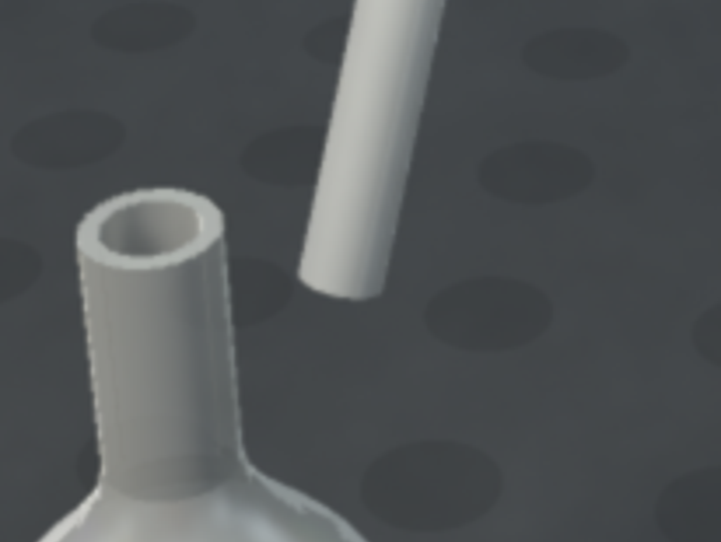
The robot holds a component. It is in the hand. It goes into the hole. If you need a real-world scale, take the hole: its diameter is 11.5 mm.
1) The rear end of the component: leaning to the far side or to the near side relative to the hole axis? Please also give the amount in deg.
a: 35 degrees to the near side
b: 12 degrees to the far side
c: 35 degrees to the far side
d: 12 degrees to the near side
b
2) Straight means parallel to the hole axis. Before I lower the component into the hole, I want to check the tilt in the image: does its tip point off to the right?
No
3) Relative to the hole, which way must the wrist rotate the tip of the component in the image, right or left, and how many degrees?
Right, 16 degrees
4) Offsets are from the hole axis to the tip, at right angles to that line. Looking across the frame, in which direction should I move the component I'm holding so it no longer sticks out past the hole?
To the left.
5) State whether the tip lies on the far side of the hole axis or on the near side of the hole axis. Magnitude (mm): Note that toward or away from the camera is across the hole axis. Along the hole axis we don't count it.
23 mm to the near side
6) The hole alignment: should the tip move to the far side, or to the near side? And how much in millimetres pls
23 mm to the far side
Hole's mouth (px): [150, 228]
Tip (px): [340, 281]
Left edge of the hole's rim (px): [97, 233]
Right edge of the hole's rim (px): [201, 222]
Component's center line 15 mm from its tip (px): [370, 143]
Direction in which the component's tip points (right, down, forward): [-0.21, 0.97, 0.13]
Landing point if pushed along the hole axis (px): [344, 329]
